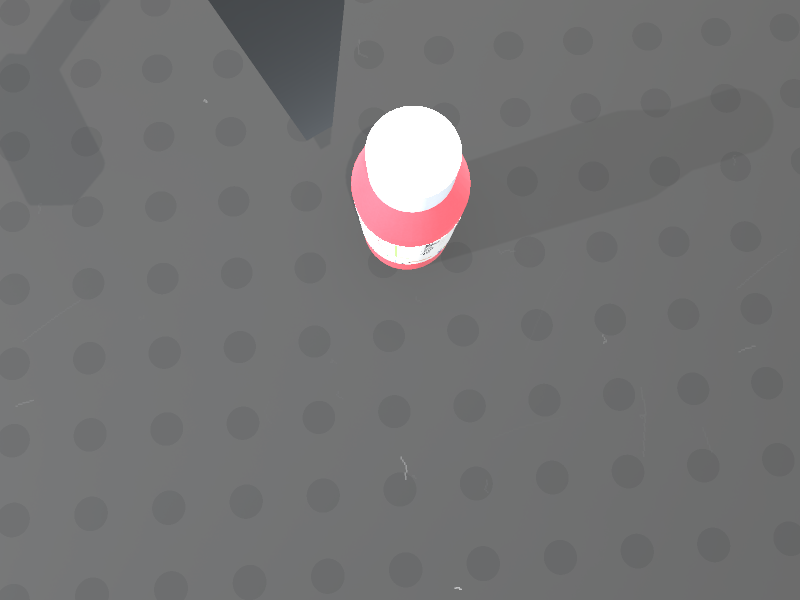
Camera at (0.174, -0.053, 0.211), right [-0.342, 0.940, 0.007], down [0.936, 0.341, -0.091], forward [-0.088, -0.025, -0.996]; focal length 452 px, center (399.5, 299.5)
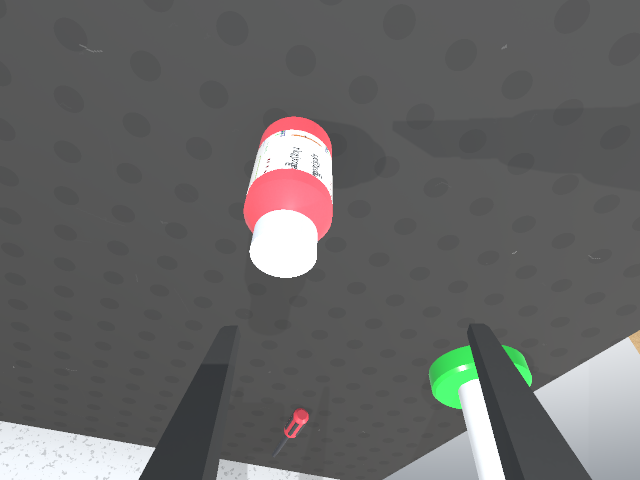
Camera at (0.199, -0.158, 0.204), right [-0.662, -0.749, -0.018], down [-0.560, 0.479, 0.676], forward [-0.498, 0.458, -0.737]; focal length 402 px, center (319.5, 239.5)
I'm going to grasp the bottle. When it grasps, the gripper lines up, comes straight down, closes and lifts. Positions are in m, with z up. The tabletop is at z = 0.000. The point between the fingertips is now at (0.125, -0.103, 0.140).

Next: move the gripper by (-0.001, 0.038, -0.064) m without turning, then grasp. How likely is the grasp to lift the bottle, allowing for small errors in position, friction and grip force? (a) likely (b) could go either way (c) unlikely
a
